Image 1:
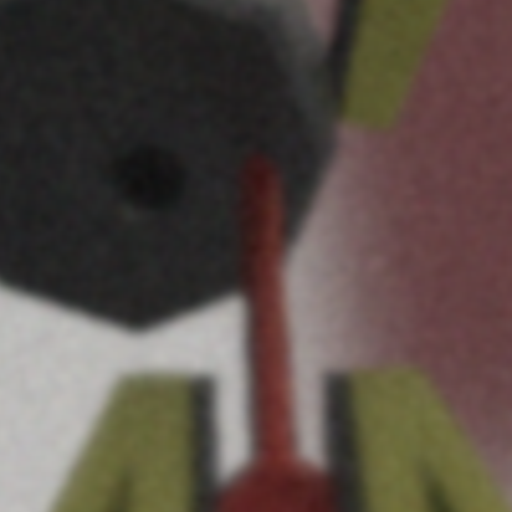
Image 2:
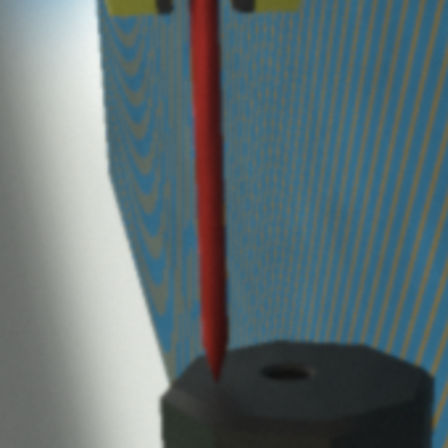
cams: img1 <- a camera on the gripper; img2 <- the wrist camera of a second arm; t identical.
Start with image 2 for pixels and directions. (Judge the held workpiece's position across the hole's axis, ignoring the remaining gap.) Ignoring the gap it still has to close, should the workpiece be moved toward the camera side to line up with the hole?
No
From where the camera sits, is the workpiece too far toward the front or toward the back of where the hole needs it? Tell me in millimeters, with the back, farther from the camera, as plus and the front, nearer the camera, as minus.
-2.7 mm
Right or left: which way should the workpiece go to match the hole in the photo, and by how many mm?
Right, 6.3 mm
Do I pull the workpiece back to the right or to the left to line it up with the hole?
right
